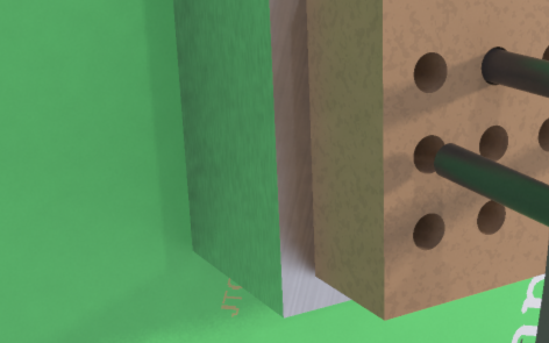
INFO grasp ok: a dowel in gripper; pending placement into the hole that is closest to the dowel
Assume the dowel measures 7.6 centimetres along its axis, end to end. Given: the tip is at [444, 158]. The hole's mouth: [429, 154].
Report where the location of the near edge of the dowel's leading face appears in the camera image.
[435, 155]
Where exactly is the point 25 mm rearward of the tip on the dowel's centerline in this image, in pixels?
[535, 199]
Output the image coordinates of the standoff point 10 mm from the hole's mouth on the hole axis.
[459, 166]
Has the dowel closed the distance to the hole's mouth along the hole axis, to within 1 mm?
no
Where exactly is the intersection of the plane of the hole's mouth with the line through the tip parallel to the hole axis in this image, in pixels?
[431, 153]
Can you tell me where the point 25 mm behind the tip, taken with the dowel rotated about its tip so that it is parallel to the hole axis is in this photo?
[525, 189]
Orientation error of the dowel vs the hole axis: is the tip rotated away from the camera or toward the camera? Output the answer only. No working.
toward
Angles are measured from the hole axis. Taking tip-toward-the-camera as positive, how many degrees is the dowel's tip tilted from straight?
8 degrees
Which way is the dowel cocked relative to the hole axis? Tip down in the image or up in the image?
up
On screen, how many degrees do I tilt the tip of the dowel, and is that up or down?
2°, down
